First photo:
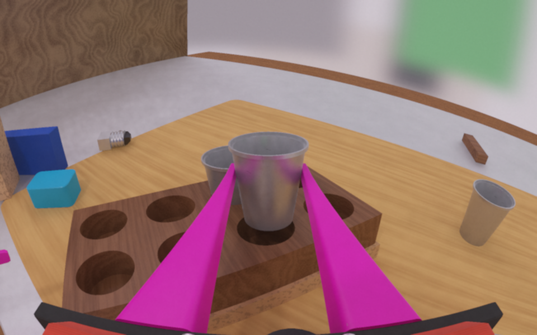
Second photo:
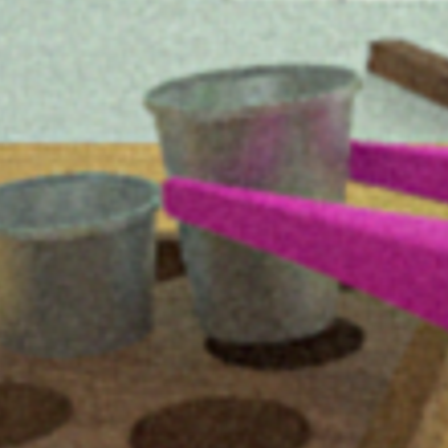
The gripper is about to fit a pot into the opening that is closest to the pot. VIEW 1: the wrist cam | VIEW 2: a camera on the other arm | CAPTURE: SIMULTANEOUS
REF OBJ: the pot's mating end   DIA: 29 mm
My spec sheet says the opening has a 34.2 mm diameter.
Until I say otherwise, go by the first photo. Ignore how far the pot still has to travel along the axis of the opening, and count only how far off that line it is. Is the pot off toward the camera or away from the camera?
away from the camera
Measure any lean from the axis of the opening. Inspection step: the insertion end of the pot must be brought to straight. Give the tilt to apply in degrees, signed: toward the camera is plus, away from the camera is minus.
-2°
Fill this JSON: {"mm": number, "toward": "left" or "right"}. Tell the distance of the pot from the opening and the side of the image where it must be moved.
{"mm": 2, "toward": "left"}
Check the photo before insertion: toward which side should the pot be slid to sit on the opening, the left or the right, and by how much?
The left, 2 mm
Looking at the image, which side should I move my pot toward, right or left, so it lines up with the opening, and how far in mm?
Left, 2 mm
